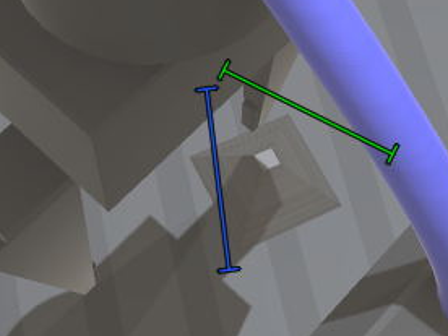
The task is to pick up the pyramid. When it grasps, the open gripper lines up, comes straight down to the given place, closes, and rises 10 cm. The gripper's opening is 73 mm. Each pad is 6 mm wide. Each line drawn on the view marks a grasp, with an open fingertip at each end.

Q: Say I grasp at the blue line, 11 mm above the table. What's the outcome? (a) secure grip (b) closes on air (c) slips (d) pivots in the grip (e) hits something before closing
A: b
